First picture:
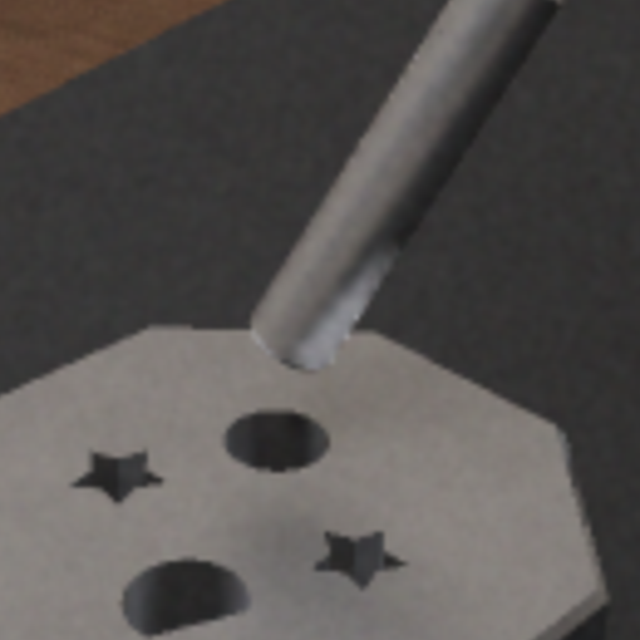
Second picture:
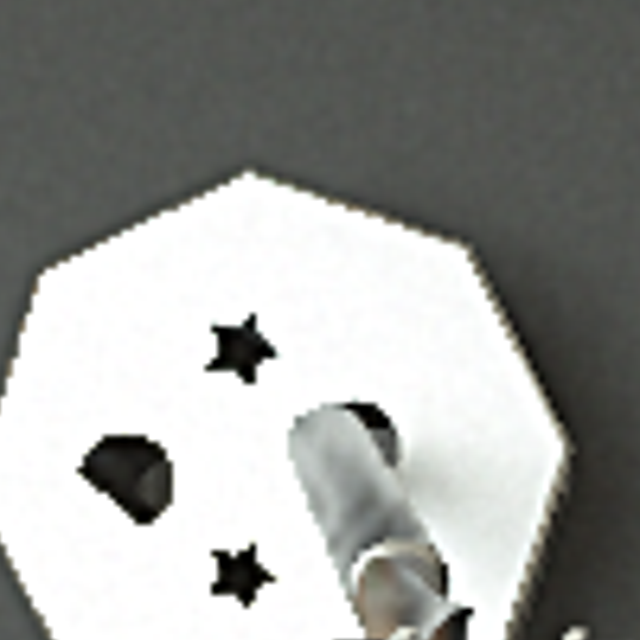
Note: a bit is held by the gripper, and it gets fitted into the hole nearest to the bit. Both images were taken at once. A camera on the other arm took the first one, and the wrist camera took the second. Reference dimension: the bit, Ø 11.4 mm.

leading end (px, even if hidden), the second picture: (326, 442)
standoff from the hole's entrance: 14.9 mm
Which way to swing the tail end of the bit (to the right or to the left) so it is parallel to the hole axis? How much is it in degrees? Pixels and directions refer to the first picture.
left, 28°
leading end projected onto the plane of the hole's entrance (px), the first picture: (281, 449)
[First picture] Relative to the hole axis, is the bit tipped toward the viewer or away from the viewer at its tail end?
away
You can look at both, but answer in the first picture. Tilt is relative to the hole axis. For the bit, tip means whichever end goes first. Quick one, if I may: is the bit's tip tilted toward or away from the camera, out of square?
Toward
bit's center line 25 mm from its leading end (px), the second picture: (355, 500)
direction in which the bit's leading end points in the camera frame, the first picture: [-0.51, 0.83, 0.21]
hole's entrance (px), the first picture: (276, 440)
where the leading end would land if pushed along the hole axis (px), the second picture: (342, 455)
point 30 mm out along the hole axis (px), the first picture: (283, 230)
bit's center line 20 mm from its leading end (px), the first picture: (367, 217)
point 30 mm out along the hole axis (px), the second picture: (320, 415)
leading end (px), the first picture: (284, 347)
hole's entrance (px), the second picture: (353, 445)
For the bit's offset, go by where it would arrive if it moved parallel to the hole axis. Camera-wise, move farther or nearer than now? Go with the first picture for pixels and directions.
Farther
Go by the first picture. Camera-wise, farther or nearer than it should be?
Nearer
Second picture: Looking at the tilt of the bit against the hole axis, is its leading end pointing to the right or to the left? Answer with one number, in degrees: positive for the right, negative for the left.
-16
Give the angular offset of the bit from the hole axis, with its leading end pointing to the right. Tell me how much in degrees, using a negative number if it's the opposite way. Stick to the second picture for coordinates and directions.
-16
